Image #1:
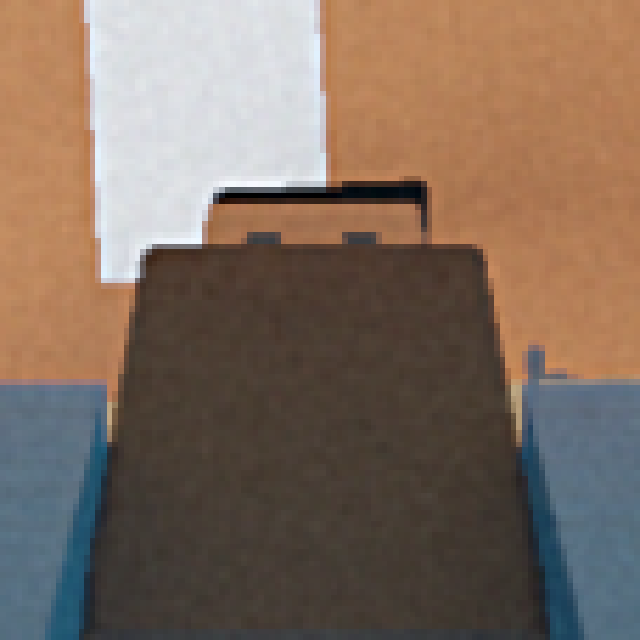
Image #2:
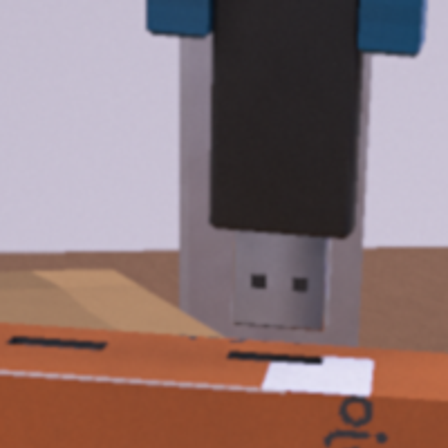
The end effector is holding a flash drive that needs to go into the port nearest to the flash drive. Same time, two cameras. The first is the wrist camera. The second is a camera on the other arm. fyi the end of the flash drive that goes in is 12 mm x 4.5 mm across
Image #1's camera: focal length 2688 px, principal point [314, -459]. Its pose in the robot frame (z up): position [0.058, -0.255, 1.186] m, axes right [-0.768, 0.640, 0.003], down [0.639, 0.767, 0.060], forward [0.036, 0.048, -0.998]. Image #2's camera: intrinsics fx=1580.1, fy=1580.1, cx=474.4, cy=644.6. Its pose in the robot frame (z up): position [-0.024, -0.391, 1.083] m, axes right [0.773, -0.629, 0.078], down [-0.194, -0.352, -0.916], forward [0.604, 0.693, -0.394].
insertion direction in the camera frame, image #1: [0.00, -0.06, 1.00]
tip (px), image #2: [280, 325]
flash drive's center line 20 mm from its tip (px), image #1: [313, 389]
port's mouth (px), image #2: [275, 358]
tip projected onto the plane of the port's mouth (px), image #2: [279, 359]
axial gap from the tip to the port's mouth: 4.5 mm
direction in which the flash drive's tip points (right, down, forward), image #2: [-0.08, 0.93, 0.36]
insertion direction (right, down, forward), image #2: [-0.08, 0.92, 0.39]

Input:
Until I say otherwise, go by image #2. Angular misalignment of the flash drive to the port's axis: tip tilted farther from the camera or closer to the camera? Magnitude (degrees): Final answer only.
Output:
2.1° closer

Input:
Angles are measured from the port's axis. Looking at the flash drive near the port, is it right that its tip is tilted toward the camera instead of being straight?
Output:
Yes
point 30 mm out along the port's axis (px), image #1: [324, 430]

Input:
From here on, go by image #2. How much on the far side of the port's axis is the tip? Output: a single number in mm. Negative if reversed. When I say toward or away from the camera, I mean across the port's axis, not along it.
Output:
-0.7
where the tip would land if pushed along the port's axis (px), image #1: [312, 216]
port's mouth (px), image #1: [321, 227]
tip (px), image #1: [312, 242]
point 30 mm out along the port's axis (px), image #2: [282, 119]
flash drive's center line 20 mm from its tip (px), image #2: [285, 165]
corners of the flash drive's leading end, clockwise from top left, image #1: [204, 202], [419, 202], [419, 281], [205, 281]
